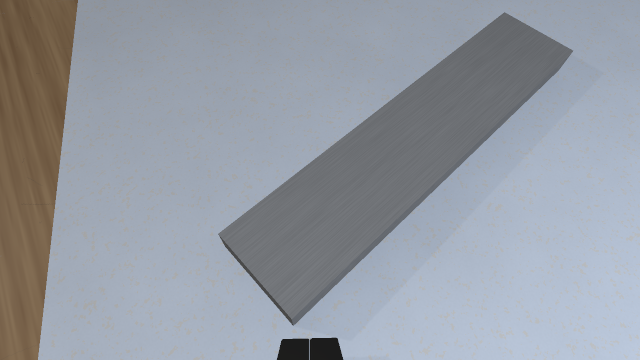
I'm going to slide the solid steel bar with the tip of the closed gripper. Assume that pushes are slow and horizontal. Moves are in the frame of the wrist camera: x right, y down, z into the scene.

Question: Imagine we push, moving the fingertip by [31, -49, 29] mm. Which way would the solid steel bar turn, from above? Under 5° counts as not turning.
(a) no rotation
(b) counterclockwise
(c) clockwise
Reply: c
